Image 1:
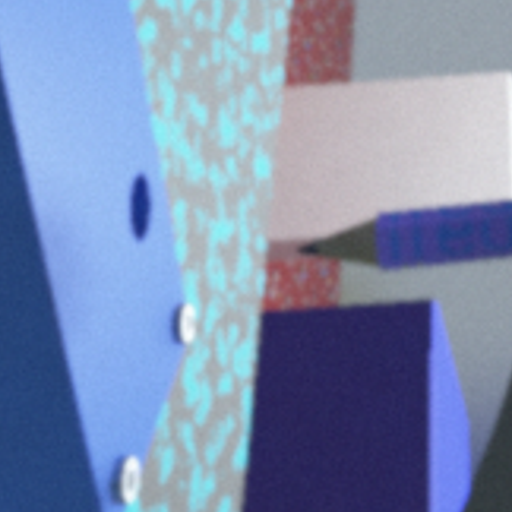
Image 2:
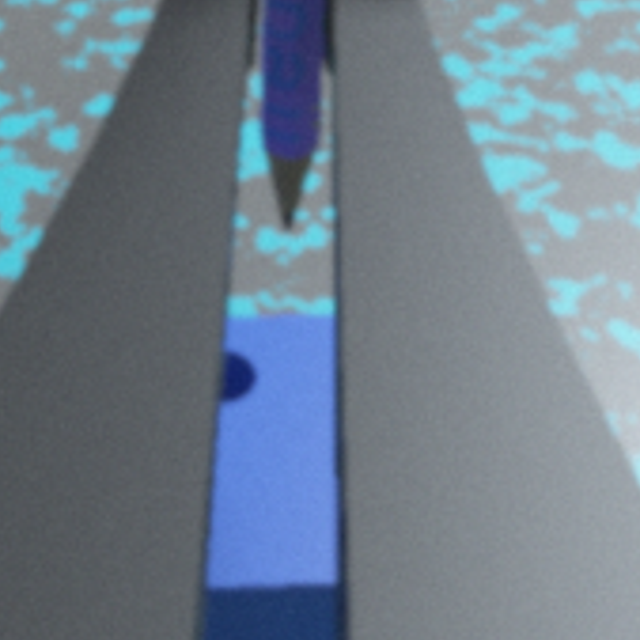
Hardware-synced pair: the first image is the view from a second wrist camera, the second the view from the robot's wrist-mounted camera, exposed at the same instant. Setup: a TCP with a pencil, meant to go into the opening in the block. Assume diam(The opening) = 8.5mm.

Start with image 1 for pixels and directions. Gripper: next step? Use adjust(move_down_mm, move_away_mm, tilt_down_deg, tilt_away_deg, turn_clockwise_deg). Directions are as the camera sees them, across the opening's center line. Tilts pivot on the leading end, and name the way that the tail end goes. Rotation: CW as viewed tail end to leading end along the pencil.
adjust(-6.6, -2.2, 2, -1, 0)

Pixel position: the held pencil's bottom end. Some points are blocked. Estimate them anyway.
(297, 250)

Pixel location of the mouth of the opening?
(140, 207)

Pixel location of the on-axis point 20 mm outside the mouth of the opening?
(300, 195)

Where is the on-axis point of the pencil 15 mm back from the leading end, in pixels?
(416, 238)

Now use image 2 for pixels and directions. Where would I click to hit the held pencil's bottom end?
(287, 229)

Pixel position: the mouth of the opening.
(219, 375)

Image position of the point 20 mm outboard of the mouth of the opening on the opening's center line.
(225, 212)

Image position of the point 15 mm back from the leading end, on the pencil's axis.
(290, 100)

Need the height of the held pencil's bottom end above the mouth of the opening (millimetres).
19.1 mm

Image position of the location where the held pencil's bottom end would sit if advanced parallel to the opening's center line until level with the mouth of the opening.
(280, 386)

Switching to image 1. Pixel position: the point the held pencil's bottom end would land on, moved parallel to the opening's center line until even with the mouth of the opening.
(145, 261)

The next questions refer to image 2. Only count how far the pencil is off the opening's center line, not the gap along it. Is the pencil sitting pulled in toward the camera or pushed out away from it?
Pulled in toward the camera, 1.1 mm.

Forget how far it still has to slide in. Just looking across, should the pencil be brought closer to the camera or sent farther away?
farther away
